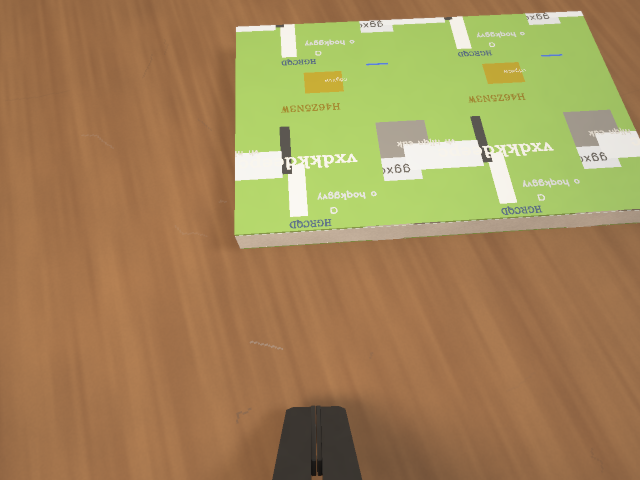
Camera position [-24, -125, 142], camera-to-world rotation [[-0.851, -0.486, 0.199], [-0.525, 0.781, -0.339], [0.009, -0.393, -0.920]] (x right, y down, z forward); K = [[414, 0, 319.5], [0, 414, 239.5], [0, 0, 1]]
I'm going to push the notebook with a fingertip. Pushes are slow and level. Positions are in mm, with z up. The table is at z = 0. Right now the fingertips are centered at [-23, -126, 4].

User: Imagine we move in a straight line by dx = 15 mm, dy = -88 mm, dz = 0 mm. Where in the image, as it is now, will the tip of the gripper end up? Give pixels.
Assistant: [402, 179]

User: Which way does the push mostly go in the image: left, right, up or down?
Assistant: up

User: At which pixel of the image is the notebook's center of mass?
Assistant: [427, 118]

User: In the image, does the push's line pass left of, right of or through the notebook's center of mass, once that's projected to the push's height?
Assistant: Through it

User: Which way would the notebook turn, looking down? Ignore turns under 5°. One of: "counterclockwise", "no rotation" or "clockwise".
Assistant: no rotation
